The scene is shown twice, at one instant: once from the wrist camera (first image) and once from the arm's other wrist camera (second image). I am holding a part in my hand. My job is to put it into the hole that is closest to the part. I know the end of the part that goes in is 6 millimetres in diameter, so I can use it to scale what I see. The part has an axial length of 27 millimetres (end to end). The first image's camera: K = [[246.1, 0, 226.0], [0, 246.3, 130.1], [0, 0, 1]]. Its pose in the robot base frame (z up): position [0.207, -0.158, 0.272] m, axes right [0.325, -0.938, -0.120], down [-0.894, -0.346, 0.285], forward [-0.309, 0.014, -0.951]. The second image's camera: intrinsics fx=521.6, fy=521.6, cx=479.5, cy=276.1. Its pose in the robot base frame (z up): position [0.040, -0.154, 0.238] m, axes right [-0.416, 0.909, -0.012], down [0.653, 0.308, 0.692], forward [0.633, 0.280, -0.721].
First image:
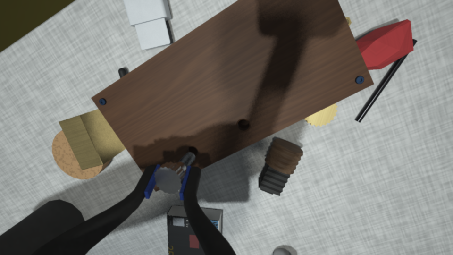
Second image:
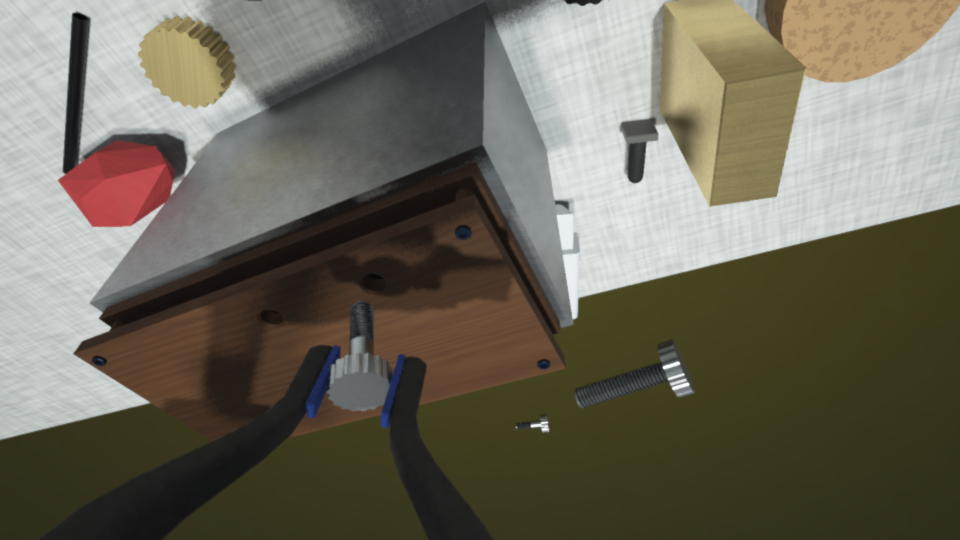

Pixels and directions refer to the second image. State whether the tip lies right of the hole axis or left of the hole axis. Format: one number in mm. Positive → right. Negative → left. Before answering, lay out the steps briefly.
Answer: Tip at (362, 308), hole at (373, 284)
Gap along the axis ≈ 8.4 mm
Pushed straight in, it lands at (367, 286)
Its miss has a component of 5.3 px left
Scale that way ≈ 3.76 px/mm
Offset = 5.3 / 3.76 = 1.4 mm
So: -1.4

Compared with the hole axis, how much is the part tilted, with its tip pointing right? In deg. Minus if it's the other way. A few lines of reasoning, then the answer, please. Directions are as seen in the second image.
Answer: Tip at (362, 308)
20 mm back along its center line: (361, 369)
If it were straight, that would be at (347, 372)
The difference has a component of 12.8 px right
At about 4.39 px/mm, that's 12.8 / 4.39 = 2.9 mm
Its rear end leans asin(2.9 / 20) = 8° that way, so its tip points left
So: -8

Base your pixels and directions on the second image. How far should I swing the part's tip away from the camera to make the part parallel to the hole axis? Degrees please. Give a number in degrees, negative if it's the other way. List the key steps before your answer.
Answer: Tip at (362, 308)
20 mm back along its center line: (361, 369)
If it were straight, that would be at (347, 372)
The difference has a component of 4.4 px closer to the camera
At about 2.51 px/mm, that's 4.4 / 2.51 = 1.8 mm
Its rear end leans asin(1.8 / 20) = 5° that way, so its tip points farther from the camera
So: -5

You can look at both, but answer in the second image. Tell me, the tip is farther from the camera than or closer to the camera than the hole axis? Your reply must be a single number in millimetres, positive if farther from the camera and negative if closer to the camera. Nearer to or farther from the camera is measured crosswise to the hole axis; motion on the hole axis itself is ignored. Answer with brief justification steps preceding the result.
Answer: The second image: tip at (362, 308), hole at (373, 284)
The first image: tip at (190, 156), hole at (191, 152)
Let g be the gap along the axis, d the offset away from the second image's camera, and s the offset to the right in the second image
s ≈ -1.4 mm
In the second image it looks 6.8 mm out along the axis: 0.72 g + 0.69 d = 6.8
In the first image it looks 2.3 mm out along the axis: 0.44 g - 0.83 d + 0.34 s = 2.3
Solving: g = 8.4 mm, d = 1.1 mm
So: 1.1
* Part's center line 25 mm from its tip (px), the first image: (169, 179)
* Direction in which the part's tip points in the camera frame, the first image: [0.28, -0.33, 0.90]
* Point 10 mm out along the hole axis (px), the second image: (367, 311)
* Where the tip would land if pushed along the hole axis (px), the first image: (194, 151)

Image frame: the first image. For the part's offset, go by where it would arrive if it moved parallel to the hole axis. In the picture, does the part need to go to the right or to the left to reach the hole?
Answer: It needs to go to the left.

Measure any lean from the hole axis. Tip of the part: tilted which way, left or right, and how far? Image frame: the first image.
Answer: 9° to the right

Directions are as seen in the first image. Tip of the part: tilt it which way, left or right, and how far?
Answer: 9° to the left
